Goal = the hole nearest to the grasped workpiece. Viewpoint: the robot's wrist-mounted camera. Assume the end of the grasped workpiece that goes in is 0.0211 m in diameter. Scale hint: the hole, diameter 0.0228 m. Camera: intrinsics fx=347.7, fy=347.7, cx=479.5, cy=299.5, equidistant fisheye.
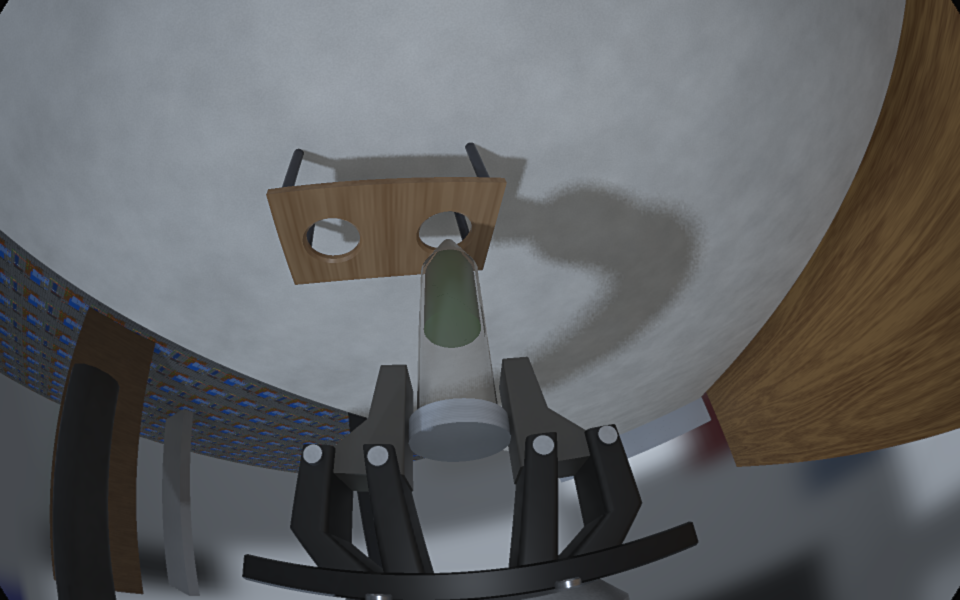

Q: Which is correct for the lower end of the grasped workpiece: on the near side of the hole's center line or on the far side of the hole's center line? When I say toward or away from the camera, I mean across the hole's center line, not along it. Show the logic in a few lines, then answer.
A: Tip at (448, 244), hole at (446, 234)
Gap along the axis ≈ 4.7 mm
Pushed straight in, it lands at (446, 236)
Its miss has a component of 1.9 px to the far side
Scale that way ≈ 1.68 px/mm
Offset = 1.9 / 1.68 = 1.1 mm
Answer: far side

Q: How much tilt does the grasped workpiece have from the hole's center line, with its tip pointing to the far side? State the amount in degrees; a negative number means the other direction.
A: 13

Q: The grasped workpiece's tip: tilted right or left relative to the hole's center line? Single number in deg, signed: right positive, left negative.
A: 6

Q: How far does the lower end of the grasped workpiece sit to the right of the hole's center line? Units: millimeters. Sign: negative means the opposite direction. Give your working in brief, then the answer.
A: Tip at (448, 244), hole at (446, 234)
Gap along the axis ≈ 4.7 mm
Pushed straight in, it lands at (446, 236)
Its miss has a component of 0.5 px left
Scale that way ≈ 2.38 px/mm
Offset = 0.5 / 2.38 = 0.2 mm
Answer: -0.2
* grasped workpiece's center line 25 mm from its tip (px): (450, 283)
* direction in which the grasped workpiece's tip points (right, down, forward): [-0.10, -0.68, 0.72]
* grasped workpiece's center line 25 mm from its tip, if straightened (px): (459, 291)
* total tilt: 14°
